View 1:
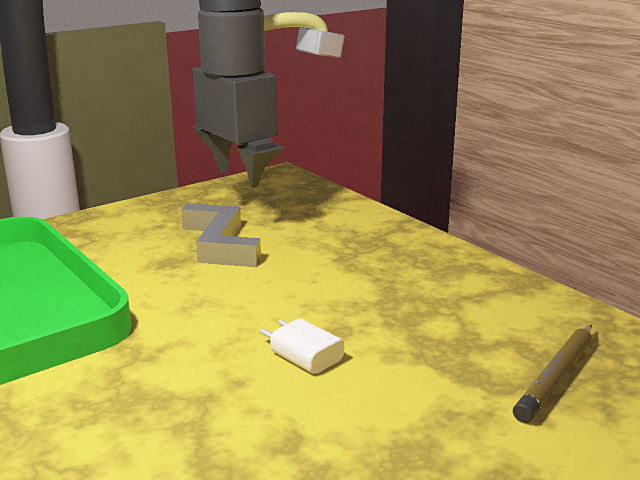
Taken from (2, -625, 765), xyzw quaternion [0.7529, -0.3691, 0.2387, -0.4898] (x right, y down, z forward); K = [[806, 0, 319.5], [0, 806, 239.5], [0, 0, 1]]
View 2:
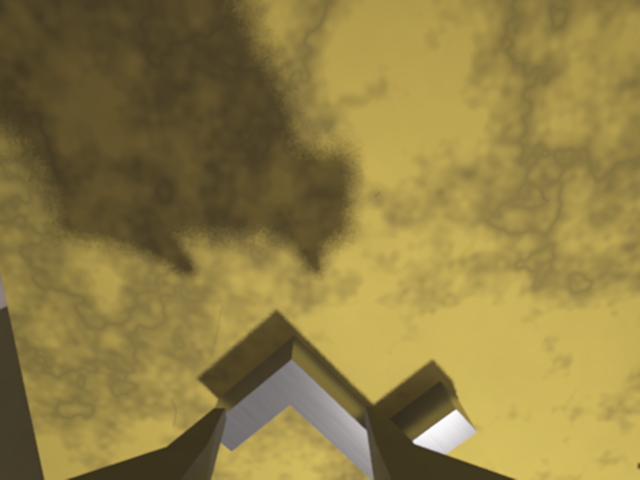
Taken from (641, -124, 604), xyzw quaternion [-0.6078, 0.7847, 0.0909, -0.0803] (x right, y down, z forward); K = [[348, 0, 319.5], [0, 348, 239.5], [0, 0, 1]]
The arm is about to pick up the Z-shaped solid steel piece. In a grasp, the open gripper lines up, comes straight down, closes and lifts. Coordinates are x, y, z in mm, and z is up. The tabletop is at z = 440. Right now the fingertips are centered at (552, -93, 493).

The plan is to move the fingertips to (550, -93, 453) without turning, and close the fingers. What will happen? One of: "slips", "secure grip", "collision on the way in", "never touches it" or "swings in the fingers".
slips
